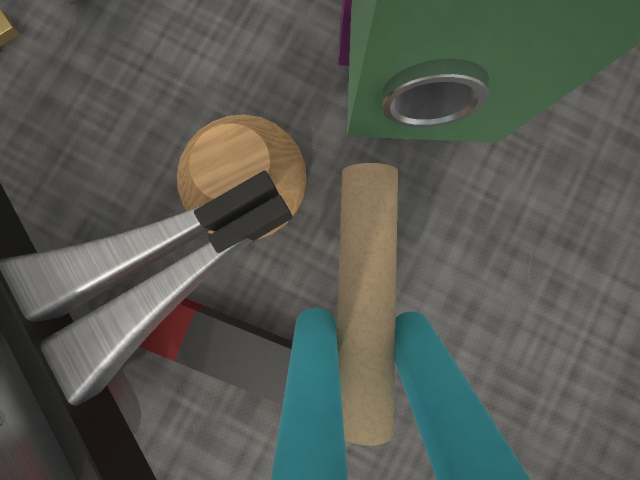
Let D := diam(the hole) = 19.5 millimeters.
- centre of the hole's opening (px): [432, 106]
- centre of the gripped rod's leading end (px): [369, 172]
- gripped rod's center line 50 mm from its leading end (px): [365, 322]
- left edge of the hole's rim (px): [394, 108]
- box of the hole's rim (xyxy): [394, 84, 473, 123]
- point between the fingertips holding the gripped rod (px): [362, 331]
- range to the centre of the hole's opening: 9.5 cm
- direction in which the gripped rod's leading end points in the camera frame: [0.04, -1.00, 0.09]
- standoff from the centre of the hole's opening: 10.2 mm
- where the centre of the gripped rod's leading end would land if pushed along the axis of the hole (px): [370, 142]
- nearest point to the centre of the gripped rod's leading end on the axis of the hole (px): [432, 143]
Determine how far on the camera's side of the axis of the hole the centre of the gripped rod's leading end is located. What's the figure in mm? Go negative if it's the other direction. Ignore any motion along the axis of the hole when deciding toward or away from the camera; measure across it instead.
-22.2
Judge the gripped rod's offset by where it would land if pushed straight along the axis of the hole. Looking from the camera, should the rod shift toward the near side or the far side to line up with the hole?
Near side
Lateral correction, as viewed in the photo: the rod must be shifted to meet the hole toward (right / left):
Right
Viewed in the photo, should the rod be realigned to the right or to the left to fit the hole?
Right
